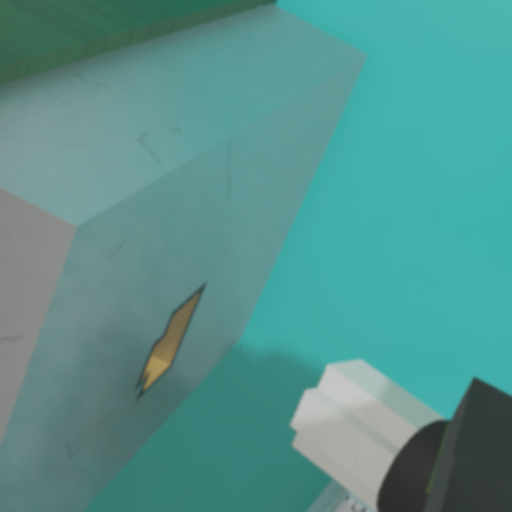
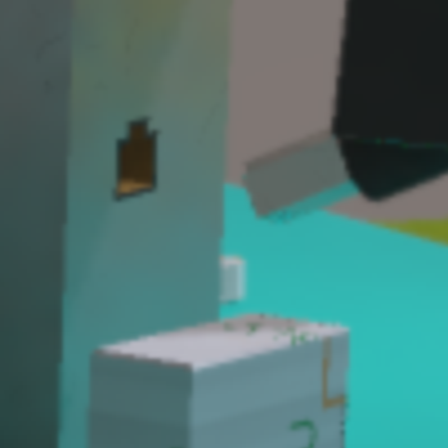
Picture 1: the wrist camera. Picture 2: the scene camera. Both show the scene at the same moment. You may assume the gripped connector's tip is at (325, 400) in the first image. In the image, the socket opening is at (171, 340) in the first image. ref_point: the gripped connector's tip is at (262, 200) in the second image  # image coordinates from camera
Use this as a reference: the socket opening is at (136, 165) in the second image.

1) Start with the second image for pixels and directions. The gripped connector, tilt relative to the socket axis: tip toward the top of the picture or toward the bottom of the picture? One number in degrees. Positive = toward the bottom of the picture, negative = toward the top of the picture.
27
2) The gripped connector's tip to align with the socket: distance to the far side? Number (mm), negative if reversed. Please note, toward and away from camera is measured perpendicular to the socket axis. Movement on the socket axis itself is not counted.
-0.5
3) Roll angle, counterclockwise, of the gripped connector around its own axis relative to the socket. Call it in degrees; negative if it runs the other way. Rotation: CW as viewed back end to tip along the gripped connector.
-11
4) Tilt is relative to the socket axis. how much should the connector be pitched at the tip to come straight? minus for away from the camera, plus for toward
-4°
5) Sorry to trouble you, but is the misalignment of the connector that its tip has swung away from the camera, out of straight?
No
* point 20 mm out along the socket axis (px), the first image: (318, 414)
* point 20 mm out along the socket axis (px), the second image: (264, 178)
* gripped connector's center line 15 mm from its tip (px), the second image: (356, 161)
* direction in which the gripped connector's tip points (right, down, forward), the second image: [-0.89, 0.36, 0.27]
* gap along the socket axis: 19.8 mm
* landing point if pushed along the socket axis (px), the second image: (135, 186)
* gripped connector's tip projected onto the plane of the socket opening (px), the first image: (183, 329)
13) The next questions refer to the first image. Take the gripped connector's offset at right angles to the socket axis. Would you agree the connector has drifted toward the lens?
No
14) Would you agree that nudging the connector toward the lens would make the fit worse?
No
